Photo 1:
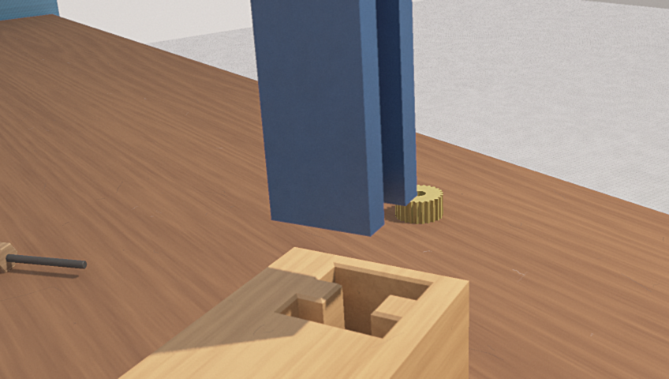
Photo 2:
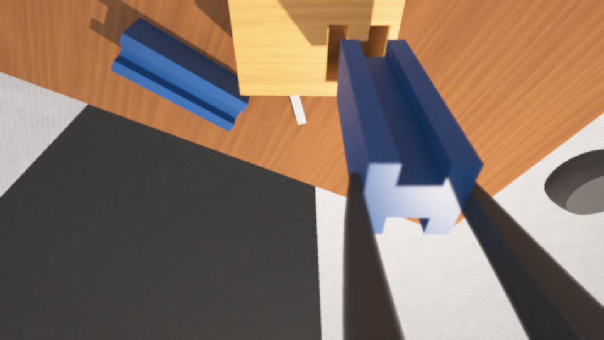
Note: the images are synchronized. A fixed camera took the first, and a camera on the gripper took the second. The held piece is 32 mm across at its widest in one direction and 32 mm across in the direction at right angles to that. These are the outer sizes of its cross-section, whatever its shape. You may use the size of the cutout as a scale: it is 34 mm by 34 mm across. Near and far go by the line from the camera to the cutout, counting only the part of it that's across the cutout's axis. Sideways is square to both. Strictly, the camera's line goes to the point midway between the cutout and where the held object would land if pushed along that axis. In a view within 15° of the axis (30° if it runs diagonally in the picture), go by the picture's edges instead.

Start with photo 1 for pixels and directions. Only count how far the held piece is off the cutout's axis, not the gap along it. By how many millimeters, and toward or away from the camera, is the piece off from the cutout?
4.5 mm away from the camera.
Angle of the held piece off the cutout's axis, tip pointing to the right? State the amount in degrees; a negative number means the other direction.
0
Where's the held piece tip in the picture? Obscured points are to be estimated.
[345, 207]
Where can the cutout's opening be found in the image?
[355, 296]
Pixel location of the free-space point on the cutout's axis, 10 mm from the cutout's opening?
[354, 267]
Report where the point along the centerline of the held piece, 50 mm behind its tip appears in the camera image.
[335, 38]
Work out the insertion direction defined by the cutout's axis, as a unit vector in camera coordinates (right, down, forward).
[0.05, 0.93, 0.35]
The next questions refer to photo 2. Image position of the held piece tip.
[368, 69]
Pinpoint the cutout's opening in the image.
[355, 55]
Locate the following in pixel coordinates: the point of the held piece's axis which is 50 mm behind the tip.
[386, 122]
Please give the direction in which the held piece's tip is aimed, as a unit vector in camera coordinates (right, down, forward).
[0.00, -0.67, 0.74]
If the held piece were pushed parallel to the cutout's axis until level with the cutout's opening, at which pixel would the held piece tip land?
[361, 49]
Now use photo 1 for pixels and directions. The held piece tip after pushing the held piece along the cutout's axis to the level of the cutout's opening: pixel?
[350, 289]
